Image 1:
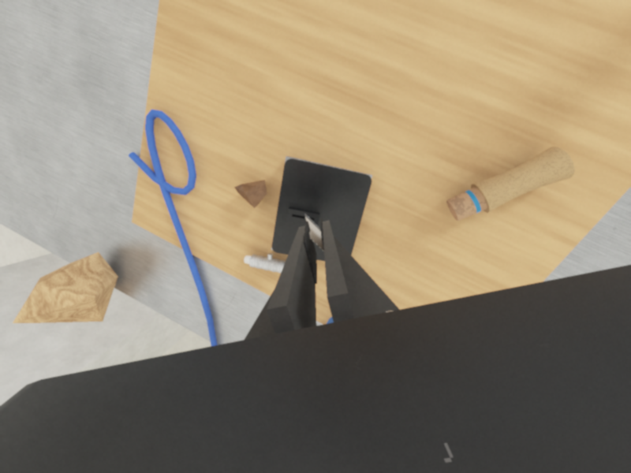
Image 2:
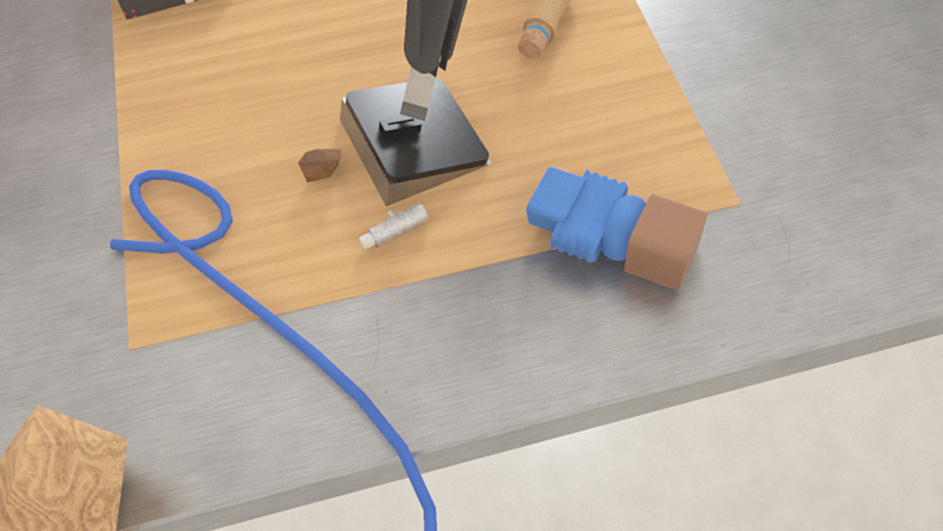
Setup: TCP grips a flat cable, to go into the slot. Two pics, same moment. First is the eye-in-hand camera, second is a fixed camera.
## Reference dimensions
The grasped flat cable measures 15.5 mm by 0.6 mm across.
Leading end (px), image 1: [311, 220]
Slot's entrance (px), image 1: [303, 217]
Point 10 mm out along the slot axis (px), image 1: [302, 221]
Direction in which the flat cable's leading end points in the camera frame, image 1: [-0.09, -0.32, 0.94]
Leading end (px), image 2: [412, 117]
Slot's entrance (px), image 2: [401, 121]
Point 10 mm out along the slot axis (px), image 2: [403, 109]
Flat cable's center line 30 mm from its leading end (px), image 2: [422, 76]
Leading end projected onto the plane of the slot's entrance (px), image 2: [411, 120]
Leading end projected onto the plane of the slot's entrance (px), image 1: [311, 219]
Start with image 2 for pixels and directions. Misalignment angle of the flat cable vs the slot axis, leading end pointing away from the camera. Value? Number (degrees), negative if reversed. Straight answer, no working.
-3
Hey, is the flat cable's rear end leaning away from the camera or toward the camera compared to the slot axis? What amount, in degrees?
Away, 3 degrees
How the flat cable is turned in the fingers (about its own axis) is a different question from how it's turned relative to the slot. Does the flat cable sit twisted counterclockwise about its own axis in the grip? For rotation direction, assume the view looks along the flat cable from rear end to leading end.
Yes
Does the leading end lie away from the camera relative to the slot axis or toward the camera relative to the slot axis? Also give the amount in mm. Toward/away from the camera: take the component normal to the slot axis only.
Away, 3 mm
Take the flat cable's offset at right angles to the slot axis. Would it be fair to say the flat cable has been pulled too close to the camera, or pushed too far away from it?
pushed
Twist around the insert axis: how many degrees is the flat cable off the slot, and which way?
35°, clockwise
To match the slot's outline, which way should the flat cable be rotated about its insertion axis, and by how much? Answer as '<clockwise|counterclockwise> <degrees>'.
counterclockwise 35
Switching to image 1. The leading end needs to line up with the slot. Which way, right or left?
Left
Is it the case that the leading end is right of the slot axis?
Yes
